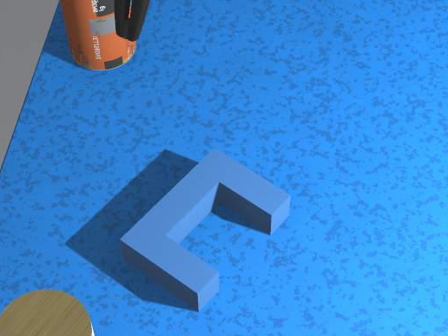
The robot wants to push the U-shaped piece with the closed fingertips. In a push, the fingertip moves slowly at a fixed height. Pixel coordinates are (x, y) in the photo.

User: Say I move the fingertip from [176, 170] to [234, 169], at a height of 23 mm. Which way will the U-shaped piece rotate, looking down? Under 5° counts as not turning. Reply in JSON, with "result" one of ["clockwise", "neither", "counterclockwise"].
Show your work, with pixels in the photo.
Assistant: In the photo, it goes mostly right.
The center of mass is at [199, 222]. Projected to the push's height, it's at [198, 216].
The push's line passes above the center of mass.
Pushing right, above the center of mass, turns it clockwise.
Answer: {"result": "clockwise"}
